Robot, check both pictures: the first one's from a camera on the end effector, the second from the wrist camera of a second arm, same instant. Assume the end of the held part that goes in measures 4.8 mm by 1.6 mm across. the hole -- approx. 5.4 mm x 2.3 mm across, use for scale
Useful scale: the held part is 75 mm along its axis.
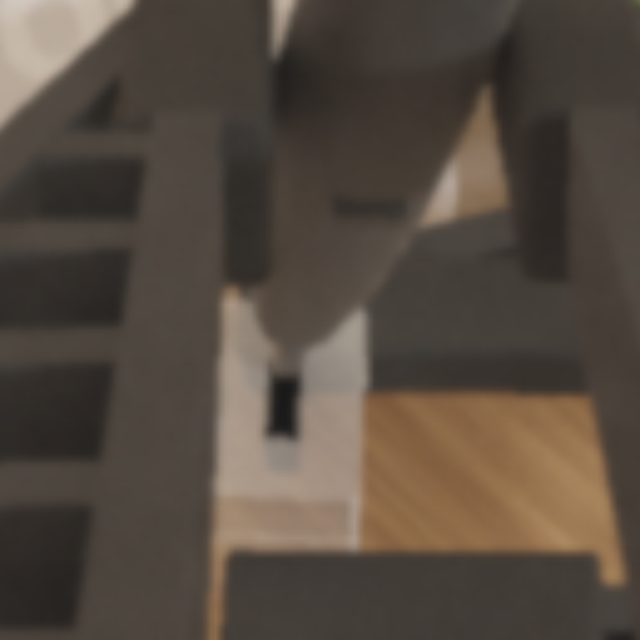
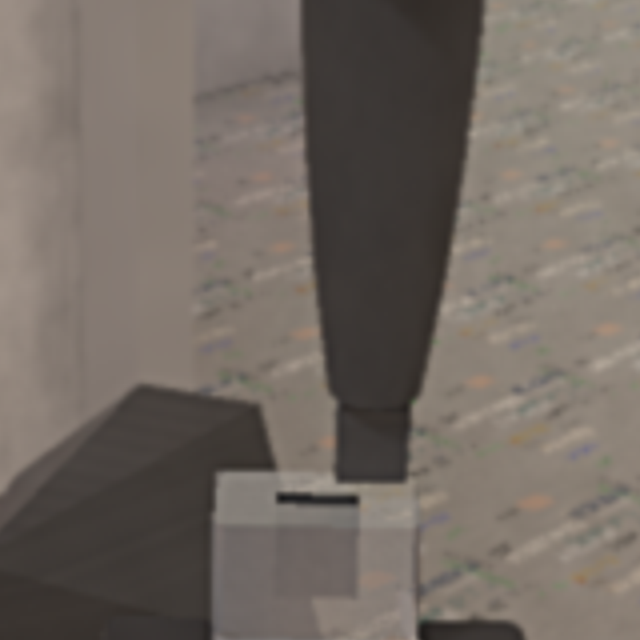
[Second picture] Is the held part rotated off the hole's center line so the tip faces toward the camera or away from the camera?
away

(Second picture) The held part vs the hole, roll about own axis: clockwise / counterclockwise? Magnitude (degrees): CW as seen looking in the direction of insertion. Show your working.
Across its tip, its midline runs from [333, 479] to [406, 478]
Matched to the hole, that would run from [333, 477] to [406, 479]
So it's rolled about 4° counterclockwise
=> 4 degrees counterclockwise

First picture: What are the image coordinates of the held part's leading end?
[285, 341]

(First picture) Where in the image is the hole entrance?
[283, 399]

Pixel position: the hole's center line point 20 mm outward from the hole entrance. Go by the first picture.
[279, 282]

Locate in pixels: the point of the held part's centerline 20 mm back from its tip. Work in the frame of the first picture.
[328, 219]

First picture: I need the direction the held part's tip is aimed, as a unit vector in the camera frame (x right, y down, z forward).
[-0.14, 0.52, 0.85]

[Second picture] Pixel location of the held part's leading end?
[370, 478]

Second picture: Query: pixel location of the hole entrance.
[317, 499]

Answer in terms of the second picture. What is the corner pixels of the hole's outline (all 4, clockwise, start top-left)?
[276, 492], [358, 493], [359, 505], [275, 504]

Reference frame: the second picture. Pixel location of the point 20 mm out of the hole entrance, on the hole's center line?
[323, 199]

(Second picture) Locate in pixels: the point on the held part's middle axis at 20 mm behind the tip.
[384, 191]

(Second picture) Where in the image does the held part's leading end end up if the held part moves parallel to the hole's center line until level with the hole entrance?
[369, 499]

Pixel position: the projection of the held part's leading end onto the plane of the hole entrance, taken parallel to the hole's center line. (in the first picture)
[285, 349]

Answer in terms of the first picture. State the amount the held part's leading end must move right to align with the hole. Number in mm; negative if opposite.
-0.3
